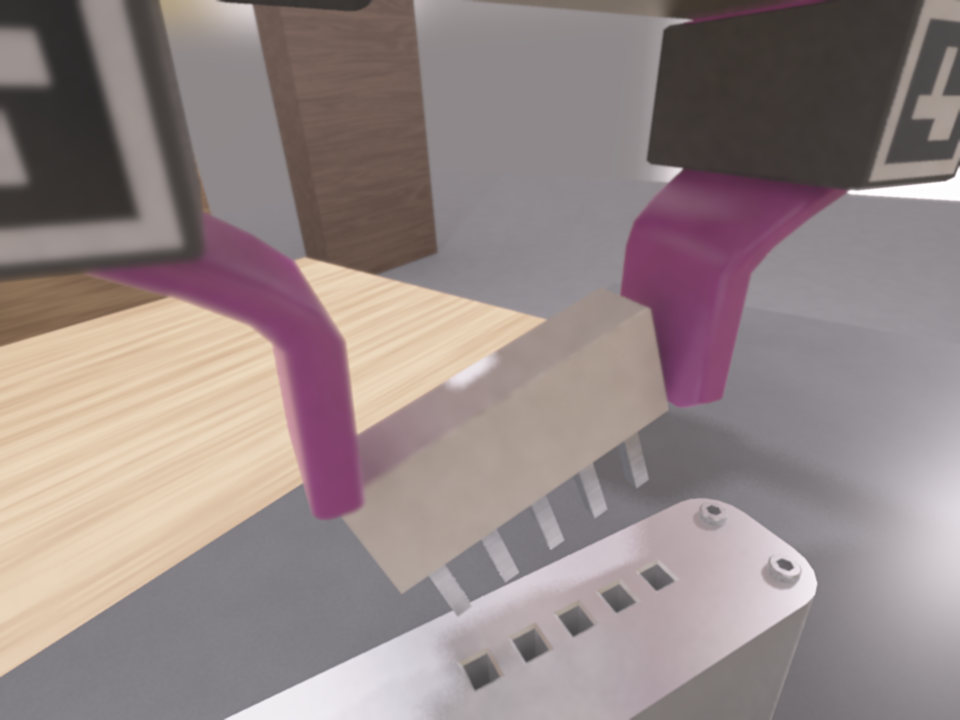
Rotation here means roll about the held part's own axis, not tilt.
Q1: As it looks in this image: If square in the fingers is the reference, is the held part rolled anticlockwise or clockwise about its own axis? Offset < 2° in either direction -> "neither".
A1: neither
